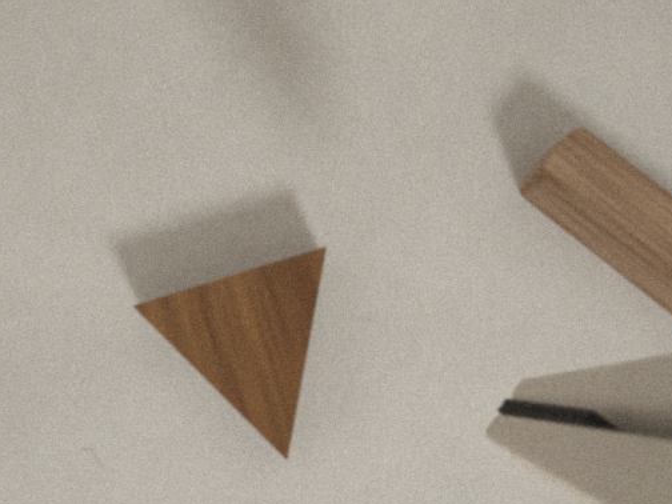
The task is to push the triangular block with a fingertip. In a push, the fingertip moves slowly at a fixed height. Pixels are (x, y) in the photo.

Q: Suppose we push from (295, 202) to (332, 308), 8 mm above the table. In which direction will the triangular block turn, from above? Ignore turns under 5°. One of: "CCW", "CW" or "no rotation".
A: CW
